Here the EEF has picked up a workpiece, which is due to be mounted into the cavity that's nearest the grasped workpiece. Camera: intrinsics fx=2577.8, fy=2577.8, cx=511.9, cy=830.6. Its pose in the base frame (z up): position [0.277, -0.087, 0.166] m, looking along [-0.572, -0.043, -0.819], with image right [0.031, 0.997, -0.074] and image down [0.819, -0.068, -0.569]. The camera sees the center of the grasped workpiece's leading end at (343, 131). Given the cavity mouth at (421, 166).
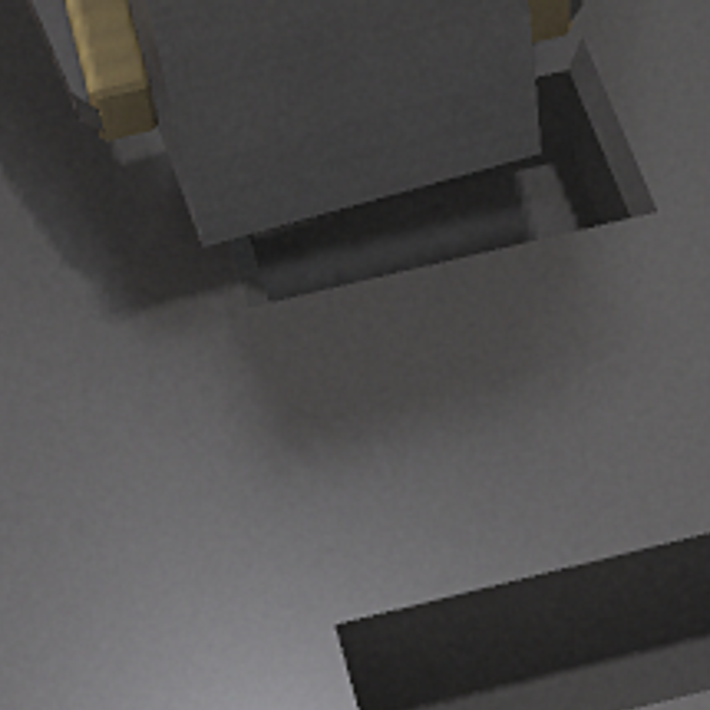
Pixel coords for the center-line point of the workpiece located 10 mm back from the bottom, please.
(328, 35)

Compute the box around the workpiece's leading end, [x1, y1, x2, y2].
[151, 23, 541, 247]

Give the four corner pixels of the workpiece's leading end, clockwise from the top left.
(151, 110), (475, 23), (541, 153), (202, 247)

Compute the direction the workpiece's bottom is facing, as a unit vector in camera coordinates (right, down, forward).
[0.07, 0.57, 0.82]

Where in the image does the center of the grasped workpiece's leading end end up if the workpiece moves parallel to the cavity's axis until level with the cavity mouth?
(350, 174)

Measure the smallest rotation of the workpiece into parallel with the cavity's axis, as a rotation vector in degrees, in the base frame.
[0, 0, 0]

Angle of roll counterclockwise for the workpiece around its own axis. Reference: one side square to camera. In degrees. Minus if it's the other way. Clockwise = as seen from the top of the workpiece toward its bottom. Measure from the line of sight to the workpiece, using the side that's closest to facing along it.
9.8

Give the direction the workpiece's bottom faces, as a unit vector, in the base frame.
[0.00, 0.00, -1.00]

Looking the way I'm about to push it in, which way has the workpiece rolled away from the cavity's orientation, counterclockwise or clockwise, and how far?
Counterclockwise, 3.6°.

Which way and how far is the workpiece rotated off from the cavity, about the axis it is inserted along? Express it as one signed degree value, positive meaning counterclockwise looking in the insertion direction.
+3.6°

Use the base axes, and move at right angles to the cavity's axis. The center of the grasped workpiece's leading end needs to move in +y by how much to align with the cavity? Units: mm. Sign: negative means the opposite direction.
6.3

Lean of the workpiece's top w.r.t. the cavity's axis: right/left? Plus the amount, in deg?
0.0°

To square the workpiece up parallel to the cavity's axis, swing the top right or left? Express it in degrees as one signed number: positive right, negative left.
0.0

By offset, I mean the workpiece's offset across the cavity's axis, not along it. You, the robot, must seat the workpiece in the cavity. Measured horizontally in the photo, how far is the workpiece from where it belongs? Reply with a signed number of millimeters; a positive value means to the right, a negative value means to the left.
-6.2 mm

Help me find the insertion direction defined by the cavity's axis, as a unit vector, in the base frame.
[0.00, 0.00, -1.00]
